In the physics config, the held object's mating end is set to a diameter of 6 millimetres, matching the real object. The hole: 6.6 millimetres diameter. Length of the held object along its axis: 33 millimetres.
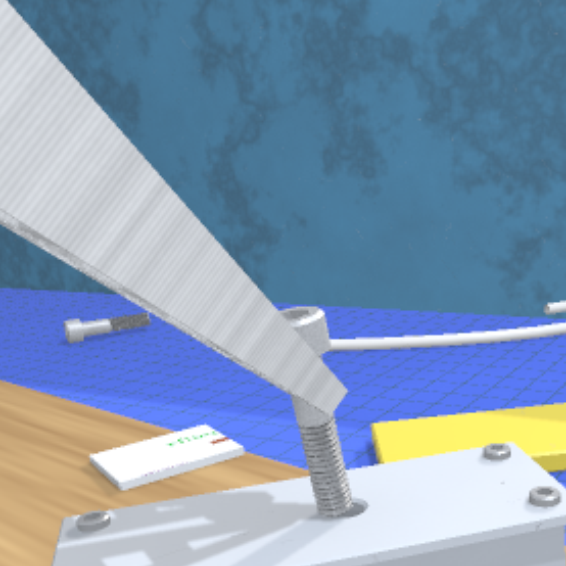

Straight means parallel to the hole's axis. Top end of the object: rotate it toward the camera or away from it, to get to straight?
Away
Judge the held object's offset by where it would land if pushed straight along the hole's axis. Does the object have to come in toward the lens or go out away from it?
out
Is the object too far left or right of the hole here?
left
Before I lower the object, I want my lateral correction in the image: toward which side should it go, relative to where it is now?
The right.
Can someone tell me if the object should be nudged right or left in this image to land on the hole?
It should be nudged right.
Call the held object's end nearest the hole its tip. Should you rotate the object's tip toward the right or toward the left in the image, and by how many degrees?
Toward the left, 6°
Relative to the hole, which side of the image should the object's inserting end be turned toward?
Left
